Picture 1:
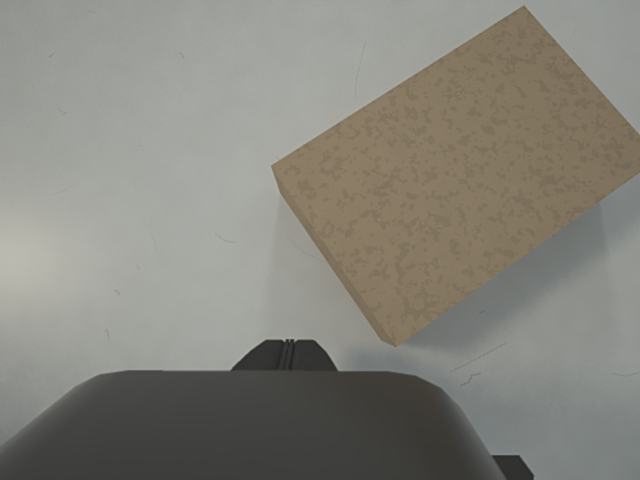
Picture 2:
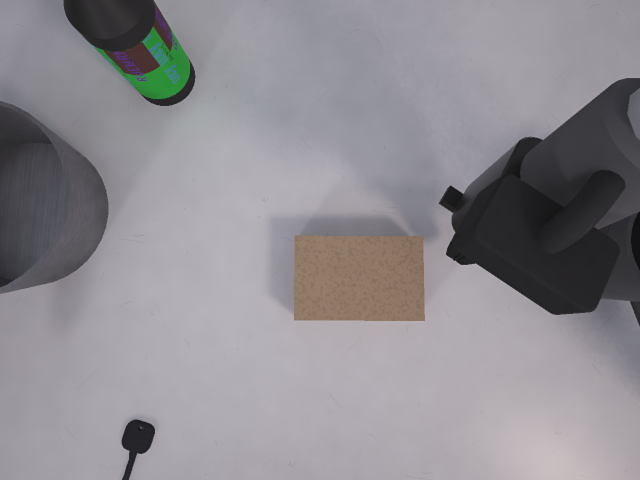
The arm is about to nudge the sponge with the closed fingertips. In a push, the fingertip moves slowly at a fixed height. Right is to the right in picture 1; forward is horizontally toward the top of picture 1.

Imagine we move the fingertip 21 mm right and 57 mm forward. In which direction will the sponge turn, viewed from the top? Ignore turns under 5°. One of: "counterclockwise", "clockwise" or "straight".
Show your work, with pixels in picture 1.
The push goes from (290, 362) to (353, 190).
In picture 1, it goes mostly up.
The center of mass is at (450, 177). Projected to the push's height, it's at (460, 166).
The push's line passes left of the center of mass.
Pushing up, left of the center of mass, turns it clockwise.
Answer: clockwise
